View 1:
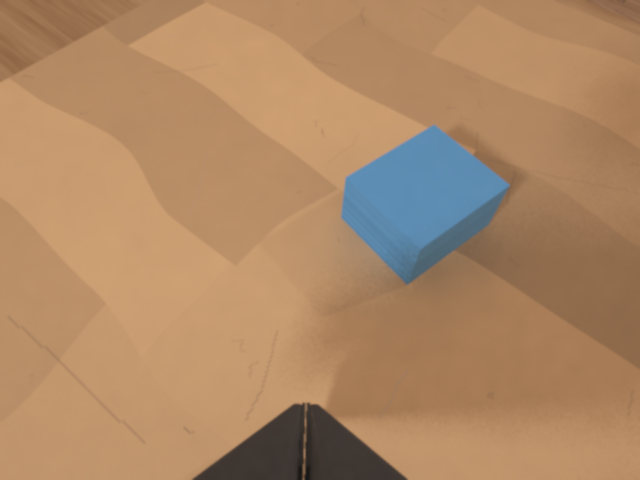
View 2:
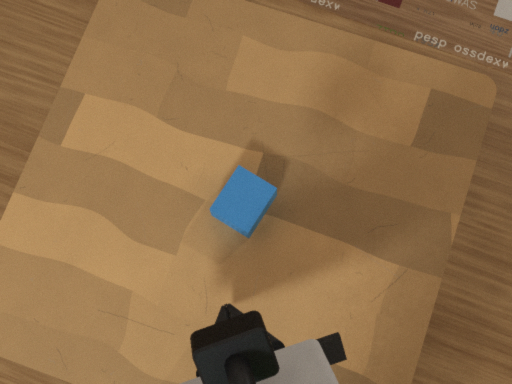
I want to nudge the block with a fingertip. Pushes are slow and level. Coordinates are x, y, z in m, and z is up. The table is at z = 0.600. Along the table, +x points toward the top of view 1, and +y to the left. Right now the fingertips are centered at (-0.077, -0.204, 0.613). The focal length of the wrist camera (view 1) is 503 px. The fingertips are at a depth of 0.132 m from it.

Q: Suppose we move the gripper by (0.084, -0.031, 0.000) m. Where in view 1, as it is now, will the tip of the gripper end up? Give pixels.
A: (396, 180)

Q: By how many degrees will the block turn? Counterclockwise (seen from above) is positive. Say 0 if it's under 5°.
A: -30
